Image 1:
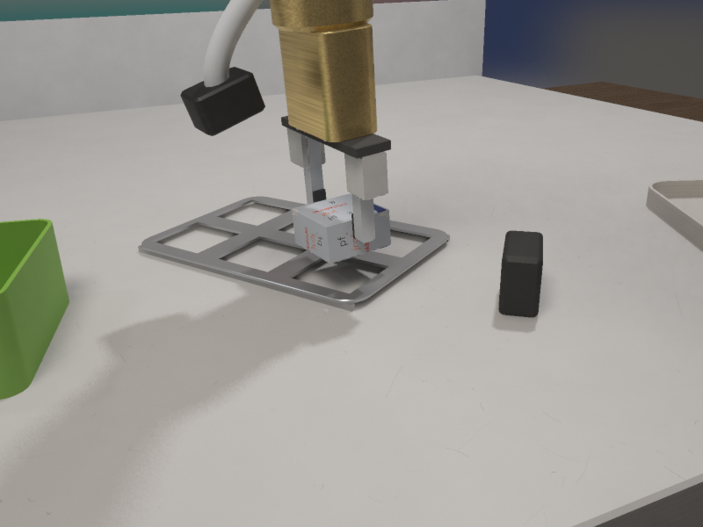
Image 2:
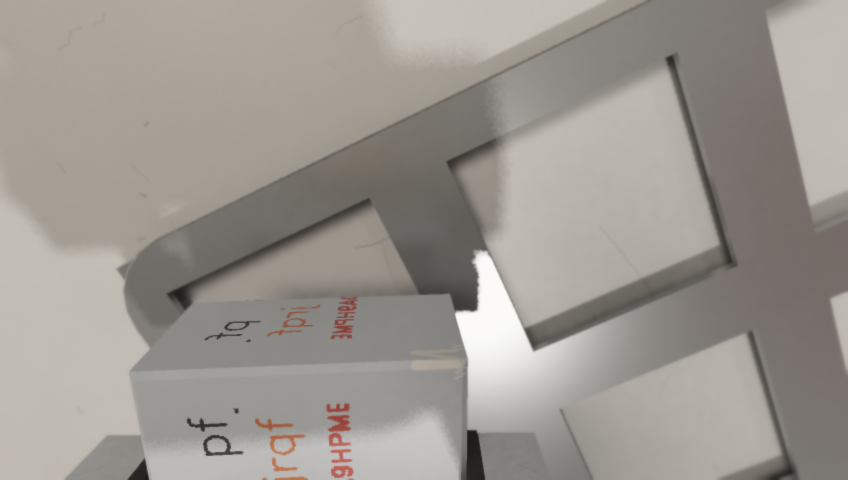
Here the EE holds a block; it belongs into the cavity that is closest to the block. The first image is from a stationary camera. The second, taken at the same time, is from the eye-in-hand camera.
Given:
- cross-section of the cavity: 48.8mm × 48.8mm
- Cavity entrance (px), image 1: (339, 271)
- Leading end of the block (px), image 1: (342, 245)
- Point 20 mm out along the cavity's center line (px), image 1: (338, 243)
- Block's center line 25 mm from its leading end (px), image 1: (339, 209)
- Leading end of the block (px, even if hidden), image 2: (331, 405)
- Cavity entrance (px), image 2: (321, 339)
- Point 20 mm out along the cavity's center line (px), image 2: (305, 392)
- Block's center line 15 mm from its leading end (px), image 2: (321, 457)
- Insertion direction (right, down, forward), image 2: [-0.04, -0.32, 0.95]
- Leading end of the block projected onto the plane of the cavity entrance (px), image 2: (341, 360)
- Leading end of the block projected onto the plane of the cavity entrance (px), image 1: (343, 267)
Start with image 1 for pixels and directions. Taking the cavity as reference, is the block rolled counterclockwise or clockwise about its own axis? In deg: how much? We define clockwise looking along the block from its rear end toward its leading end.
Clockwise, 24.7 degrees
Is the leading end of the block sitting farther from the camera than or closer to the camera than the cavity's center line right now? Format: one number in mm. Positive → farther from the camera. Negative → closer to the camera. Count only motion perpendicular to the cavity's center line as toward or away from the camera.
6.4
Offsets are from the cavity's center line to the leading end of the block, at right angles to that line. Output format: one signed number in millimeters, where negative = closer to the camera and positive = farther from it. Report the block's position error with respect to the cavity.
6.4
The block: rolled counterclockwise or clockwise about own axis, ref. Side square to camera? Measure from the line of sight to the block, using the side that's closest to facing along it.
Counterclockwise
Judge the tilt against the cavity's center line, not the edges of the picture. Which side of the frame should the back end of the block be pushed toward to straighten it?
Right
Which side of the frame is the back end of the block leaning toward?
Left
